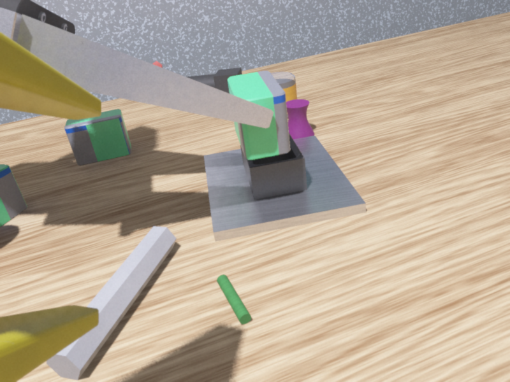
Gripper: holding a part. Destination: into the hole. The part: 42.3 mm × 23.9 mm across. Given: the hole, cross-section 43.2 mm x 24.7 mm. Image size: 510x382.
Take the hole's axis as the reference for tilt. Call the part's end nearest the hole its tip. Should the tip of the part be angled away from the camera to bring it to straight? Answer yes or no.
no
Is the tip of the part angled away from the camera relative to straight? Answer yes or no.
yes
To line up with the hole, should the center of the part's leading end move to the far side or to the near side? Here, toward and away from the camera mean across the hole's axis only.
Far side
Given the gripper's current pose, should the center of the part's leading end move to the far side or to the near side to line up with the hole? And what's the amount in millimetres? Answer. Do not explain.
Far side, 20.3 mm
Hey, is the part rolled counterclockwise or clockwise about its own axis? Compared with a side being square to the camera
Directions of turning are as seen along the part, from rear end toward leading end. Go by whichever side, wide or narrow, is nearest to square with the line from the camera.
Counterclockwise
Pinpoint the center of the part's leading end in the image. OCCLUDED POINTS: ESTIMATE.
[261, 140]
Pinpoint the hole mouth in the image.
[269, 145]
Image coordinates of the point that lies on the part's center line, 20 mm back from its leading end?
[257, 106]
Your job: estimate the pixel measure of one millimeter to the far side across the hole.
0.7
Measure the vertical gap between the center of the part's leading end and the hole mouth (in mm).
12.4 mm
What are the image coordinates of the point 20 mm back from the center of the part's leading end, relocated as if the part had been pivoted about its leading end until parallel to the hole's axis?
[256, 105]
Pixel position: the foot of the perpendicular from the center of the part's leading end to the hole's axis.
[266, 126]
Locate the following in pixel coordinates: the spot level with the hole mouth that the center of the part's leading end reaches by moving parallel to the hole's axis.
[263, 160]
